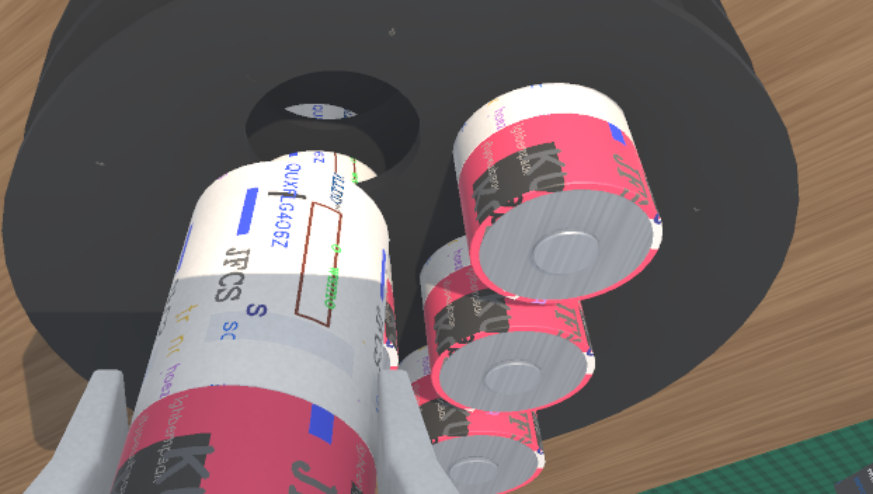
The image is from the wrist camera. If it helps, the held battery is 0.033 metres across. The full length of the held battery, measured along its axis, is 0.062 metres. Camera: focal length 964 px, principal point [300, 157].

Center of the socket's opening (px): [332, 138]
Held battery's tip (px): [289, 237]
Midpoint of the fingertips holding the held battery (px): [251, 414]
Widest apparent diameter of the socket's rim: 177 px
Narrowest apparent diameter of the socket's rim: 127 px
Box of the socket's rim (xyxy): [244, 70, 421, 198]
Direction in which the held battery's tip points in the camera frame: [0.11, -0.61, 0.78]
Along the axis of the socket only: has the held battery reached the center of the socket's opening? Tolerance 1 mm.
No
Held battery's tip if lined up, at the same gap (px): [336, 252]
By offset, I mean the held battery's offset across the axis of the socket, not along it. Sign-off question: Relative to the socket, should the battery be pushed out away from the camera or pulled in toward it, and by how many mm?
Out away from the camera, 4.2 mm
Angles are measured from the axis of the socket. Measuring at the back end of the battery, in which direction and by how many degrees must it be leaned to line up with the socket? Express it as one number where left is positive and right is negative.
-6.1°
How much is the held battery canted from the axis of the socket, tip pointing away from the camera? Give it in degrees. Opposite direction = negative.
7.0
